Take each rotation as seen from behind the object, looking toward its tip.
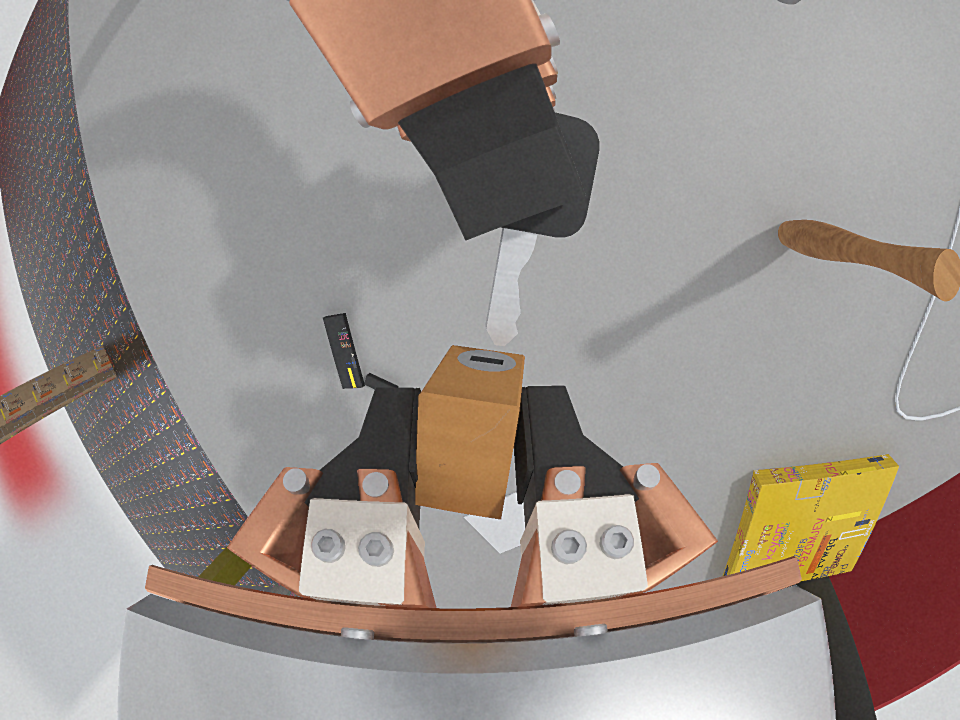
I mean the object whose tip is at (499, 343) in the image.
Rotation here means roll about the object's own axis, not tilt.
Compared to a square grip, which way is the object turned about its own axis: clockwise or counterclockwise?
counterclockwise
